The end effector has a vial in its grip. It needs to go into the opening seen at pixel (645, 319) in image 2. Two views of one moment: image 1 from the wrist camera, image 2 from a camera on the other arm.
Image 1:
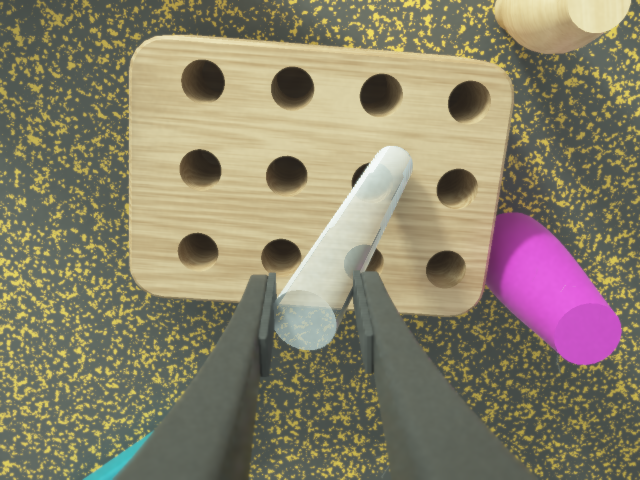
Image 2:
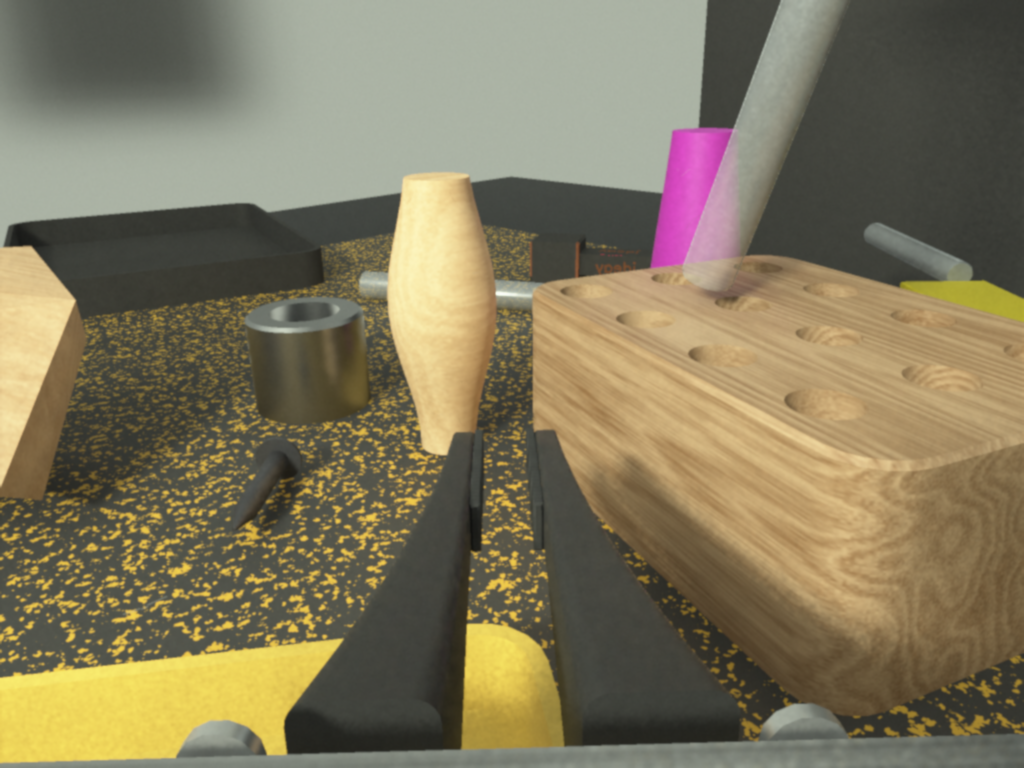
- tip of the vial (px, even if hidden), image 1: (393, 164)
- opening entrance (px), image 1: (381, 95)
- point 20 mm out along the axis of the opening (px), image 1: (389, 102)
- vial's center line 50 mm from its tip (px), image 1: (356, 229)
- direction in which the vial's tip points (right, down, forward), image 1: [0.27, -0.39, 0.88]
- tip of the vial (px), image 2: (706, 280)
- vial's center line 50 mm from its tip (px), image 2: (798, 42)
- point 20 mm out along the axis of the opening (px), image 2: (650, 223)
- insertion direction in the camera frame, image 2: [0.02, 0.93, 0.38]
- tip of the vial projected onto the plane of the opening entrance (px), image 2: (704, 302)
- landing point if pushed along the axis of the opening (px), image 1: (391, 161)

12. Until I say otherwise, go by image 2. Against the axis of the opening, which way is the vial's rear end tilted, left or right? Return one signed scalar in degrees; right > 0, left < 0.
+15

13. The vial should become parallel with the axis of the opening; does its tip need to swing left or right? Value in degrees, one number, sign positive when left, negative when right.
-15

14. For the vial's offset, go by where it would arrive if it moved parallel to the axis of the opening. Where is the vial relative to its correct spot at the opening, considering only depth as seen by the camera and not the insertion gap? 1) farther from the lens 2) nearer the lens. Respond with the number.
1

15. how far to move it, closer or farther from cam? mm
closer, 14.9 mm

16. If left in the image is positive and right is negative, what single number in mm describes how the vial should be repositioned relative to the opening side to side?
+12.1 mm

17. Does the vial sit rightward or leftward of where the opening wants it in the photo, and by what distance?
Rightward, 12.1 mm

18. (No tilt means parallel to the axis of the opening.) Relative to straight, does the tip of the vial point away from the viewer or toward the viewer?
away

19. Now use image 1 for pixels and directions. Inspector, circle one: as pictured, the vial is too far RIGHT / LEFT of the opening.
Right
